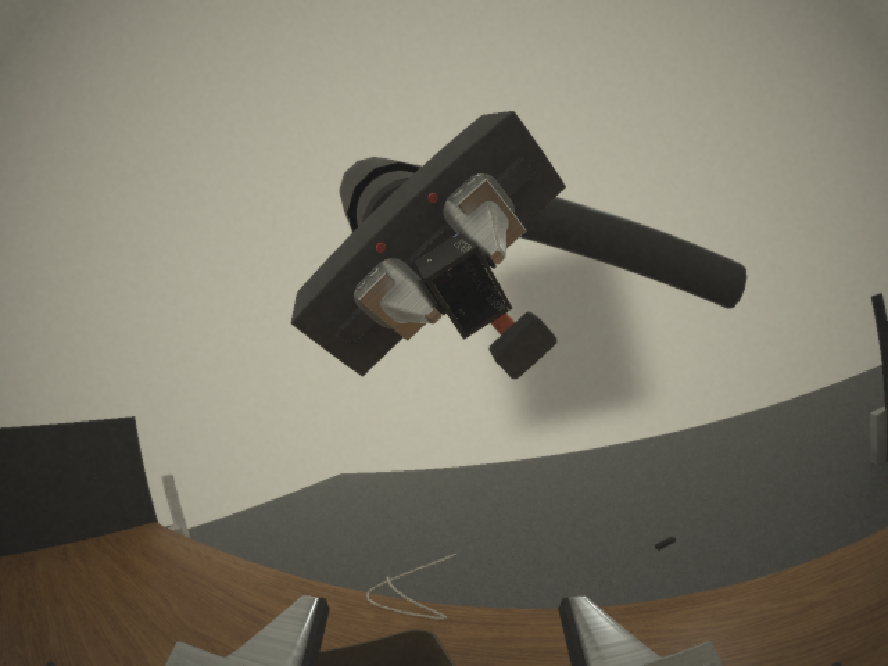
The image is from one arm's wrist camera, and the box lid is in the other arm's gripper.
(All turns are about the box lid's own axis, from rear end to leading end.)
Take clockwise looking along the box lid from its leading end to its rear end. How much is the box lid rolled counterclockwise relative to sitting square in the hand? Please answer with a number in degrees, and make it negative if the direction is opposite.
-11

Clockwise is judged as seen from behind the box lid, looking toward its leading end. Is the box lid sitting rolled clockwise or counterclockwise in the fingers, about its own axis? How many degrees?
11 degrees counterclockwise
